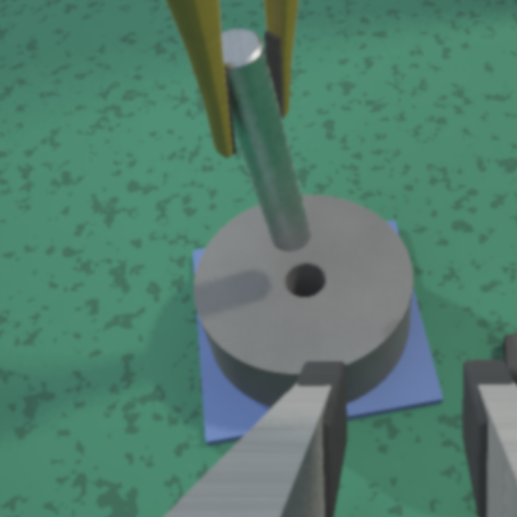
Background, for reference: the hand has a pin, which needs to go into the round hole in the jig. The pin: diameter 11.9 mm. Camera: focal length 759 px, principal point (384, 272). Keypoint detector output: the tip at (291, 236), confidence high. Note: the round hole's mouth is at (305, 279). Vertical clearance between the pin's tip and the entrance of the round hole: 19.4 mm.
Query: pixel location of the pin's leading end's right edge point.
(309, 233)
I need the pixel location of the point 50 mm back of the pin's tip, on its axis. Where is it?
(255, 117)
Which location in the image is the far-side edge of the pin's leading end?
(289, 222)
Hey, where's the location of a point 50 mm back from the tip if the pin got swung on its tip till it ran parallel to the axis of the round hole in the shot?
(272, 108)
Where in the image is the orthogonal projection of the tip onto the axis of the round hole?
(300, 242)
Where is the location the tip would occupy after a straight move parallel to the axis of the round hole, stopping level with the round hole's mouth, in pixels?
(297, 274)
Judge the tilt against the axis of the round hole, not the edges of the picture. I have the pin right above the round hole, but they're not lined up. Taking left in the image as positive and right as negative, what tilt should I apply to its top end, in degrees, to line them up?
-5°
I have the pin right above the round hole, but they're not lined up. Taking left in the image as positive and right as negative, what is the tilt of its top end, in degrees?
5°
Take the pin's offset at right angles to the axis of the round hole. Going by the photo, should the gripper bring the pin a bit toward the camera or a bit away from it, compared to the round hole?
A bit toward the camera, 2.6 mm.
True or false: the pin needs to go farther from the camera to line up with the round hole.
False
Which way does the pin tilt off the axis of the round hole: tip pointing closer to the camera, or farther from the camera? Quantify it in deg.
Farther, 3°
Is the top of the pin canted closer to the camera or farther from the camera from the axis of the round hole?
Closer
